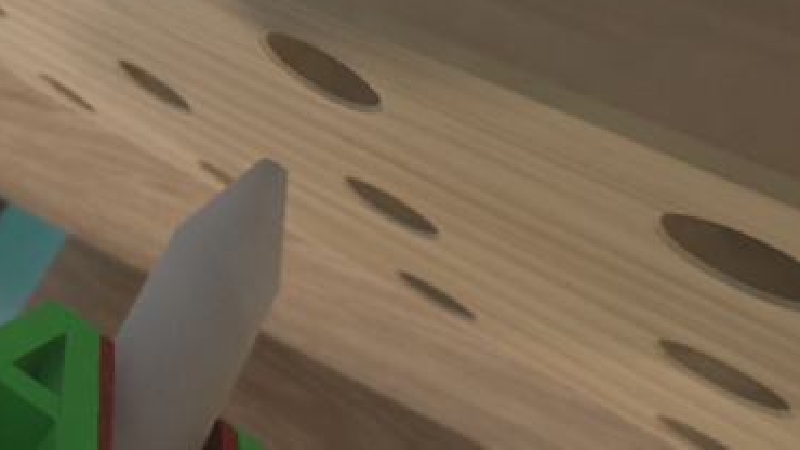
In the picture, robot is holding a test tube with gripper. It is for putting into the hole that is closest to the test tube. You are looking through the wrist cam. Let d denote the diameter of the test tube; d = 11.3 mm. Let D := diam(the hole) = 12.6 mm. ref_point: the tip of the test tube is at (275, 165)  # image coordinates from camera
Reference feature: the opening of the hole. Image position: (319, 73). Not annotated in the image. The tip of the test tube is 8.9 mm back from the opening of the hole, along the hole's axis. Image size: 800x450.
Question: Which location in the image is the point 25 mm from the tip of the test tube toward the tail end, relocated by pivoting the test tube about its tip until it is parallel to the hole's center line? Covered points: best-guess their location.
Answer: (138, 402)
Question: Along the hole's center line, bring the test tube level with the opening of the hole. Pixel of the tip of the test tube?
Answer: (319, 89)
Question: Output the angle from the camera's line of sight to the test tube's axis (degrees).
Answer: 80 deg
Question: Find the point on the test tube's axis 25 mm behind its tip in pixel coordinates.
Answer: (149, 409)
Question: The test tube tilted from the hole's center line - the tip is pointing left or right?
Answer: Left
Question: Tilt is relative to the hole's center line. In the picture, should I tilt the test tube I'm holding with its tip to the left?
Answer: No
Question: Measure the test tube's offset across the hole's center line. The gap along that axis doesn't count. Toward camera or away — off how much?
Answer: 5 mm away from the camera.
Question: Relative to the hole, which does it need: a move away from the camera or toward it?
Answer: toward
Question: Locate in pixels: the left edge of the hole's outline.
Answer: (263, 39)
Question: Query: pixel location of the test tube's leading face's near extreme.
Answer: (276, 162)
